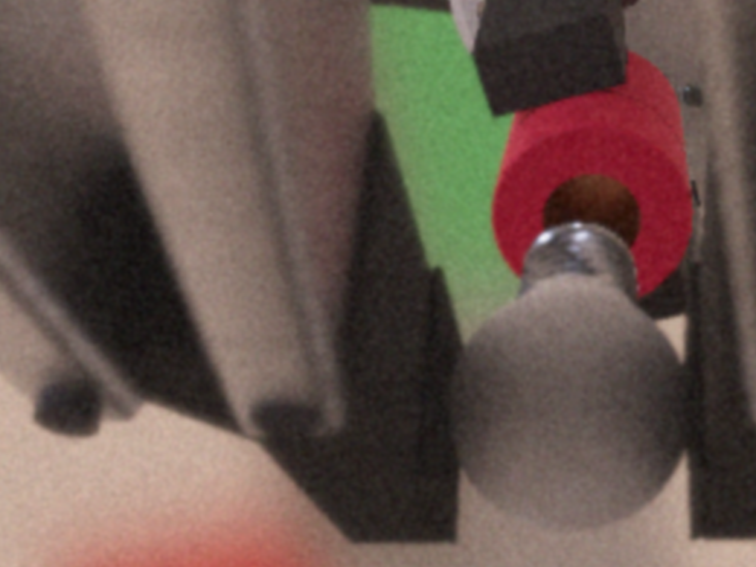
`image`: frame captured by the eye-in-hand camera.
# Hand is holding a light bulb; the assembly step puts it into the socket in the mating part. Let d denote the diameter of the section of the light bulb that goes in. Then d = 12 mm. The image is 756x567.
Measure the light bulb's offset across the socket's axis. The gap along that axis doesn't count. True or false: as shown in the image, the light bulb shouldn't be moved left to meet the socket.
True
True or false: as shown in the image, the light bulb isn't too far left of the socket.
False
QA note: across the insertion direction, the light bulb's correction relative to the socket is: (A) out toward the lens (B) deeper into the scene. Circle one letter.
B
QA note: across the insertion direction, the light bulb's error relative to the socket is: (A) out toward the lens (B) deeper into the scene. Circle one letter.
A
